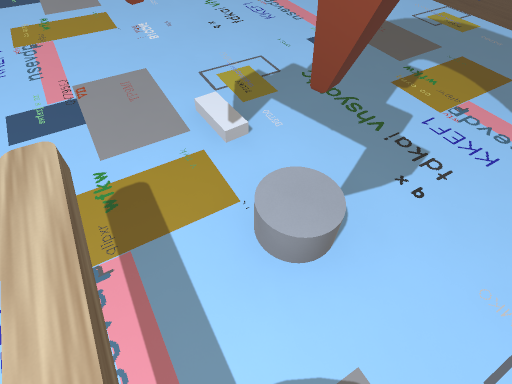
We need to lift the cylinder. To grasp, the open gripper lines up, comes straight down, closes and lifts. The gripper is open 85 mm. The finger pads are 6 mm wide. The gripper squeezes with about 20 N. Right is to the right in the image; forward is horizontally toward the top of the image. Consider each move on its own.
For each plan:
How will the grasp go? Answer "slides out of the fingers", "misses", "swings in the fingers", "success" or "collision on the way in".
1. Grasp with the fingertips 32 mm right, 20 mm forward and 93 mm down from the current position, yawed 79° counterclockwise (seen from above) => slides out of the fingers
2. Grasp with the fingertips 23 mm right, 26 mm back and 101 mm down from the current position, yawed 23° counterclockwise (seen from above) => misses
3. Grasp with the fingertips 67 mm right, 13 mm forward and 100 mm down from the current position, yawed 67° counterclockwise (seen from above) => collision on the way in
